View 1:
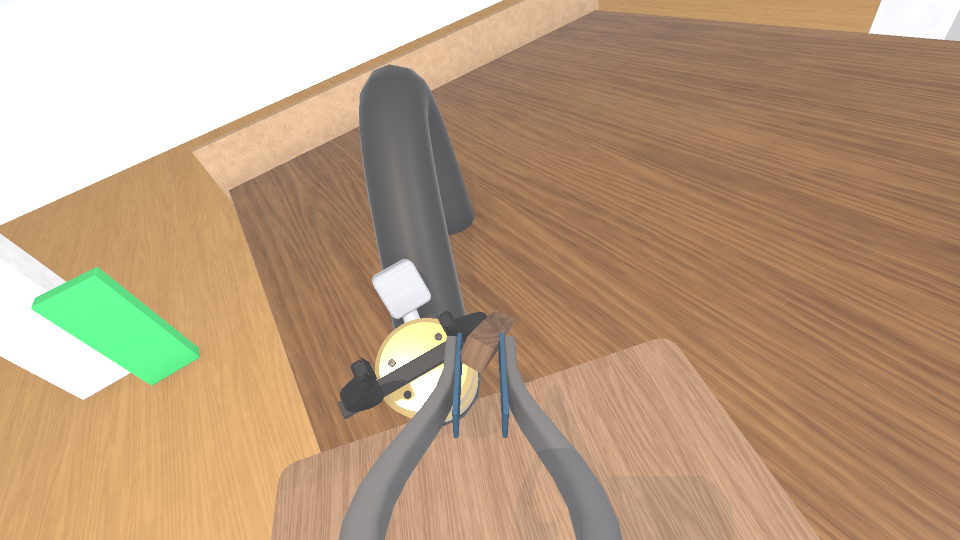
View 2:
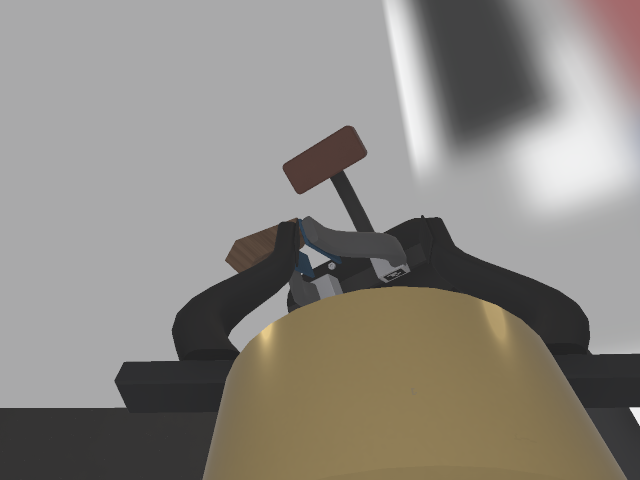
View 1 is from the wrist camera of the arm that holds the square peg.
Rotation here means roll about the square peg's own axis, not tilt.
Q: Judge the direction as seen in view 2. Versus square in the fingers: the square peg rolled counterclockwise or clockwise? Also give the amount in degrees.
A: 24 deg counterclockwise
